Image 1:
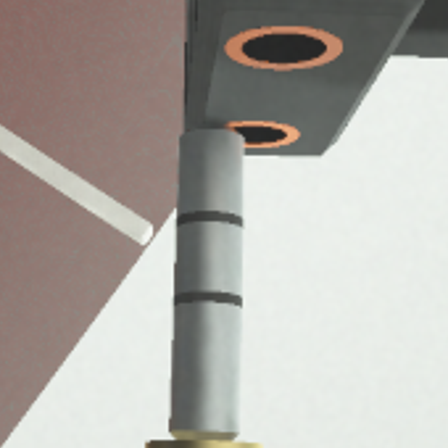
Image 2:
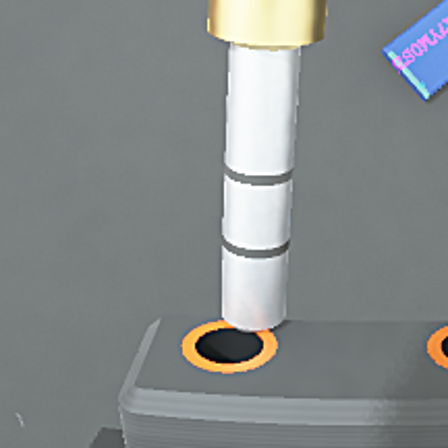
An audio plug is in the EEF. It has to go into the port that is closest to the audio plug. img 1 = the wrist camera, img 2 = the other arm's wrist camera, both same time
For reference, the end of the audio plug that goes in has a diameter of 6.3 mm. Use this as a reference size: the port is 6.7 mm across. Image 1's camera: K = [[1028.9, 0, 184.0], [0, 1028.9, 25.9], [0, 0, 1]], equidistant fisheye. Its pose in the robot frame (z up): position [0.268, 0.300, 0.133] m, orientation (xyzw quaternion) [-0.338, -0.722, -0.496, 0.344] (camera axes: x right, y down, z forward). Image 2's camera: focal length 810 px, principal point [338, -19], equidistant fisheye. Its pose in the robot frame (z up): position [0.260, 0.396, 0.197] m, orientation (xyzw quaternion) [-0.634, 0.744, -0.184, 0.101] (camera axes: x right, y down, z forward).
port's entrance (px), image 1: [253, 134]
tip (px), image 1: [211, 130]
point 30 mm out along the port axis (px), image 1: [249, 441]
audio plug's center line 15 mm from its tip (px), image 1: [208, 282]
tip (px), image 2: [252, 321]
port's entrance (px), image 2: [229, 345]
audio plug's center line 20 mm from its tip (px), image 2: [260, 137]
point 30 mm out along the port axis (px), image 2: [215, 45]
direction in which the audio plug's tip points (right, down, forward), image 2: [-0.07, 0.99, 0.14]
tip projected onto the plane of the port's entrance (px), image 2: [252, 323]
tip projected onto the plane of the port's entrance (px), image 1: [211, 128]
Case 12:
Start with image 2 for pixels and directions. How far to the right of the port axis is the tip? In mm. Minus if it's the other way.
2
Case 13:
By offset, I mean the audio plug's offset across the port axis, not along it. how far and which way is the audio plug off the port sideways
2 mm right
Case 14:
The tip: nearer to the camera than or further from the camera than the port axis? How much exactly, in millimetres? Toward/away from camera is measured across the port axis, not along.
4 mm further
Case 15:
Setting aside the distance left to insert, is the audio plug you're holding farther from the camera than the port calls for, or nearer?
Farther
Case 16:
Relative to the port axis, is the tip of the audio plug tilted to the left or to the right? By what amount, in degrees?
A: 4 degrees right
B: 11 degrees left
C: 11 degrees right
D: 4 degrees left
D
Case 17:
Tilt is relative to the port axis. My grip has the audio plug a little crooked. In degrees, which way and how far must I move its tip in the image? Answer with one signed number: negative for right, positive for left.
-4°
